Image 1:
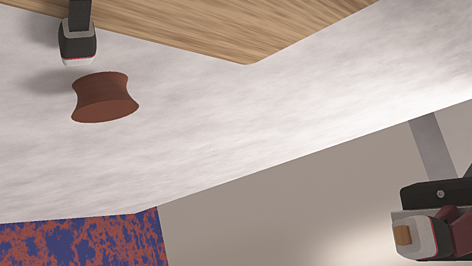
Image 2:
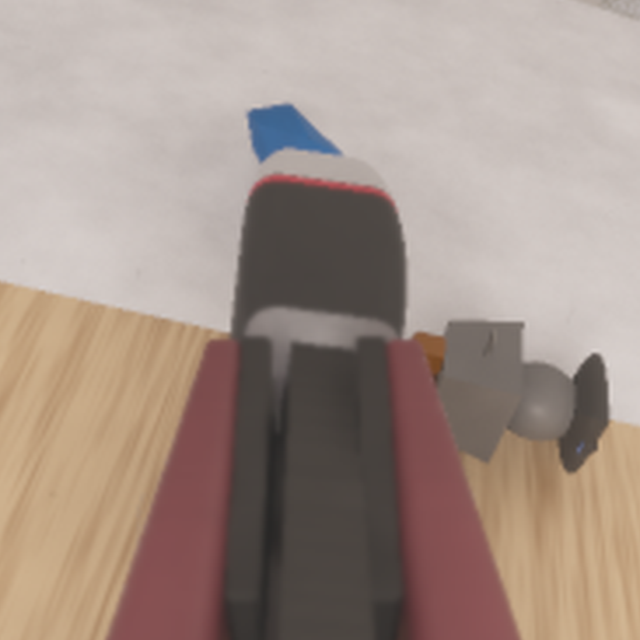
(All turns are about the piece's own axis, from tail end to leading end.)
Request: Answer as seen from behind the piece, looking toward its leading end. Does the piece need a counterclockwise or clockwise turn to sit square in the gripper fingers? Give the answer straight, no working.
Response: counterclockwise

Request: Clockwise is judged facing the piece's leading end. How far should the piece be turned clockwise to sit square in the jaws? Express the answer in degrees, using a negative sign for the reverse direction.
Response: 8

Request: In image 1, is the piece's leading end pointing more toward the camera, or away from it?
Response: toward
